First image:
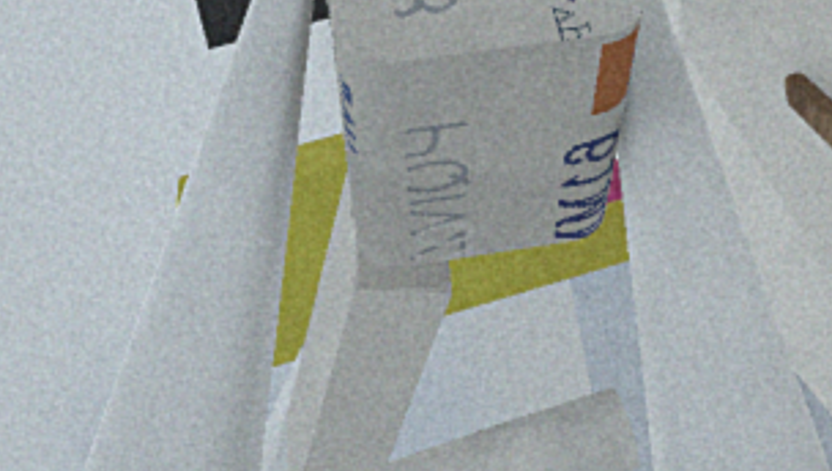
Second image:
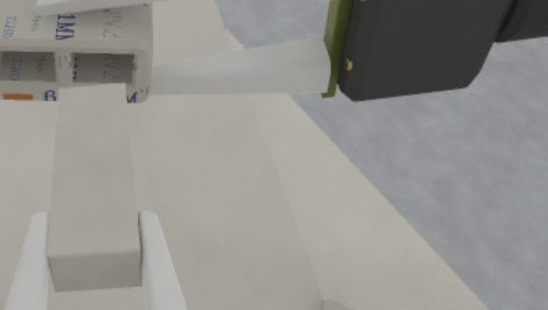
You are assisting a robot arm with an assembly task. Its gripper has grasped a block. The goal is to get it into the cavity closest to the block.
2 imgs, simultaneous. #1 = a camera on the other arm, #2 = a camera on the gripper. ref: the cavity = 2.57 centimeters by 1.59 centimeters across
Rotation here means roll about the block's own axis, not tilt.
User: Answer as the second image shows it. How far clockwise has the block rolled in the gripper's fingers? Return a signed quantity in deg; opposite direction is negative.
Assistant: -4.9

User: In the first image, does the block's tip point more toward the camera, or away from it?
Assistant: toward

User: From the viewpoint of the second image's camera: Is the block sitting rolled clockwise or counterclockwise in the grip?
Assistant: counterclockwise

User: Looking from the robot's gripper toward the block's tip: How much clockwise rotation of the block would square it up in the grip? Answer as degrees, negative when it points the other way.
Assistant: 4.9

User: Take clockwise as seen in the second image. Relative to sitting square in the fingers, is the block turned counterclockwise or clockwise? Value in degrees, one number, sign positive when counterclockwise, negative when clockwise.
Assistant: 4.9
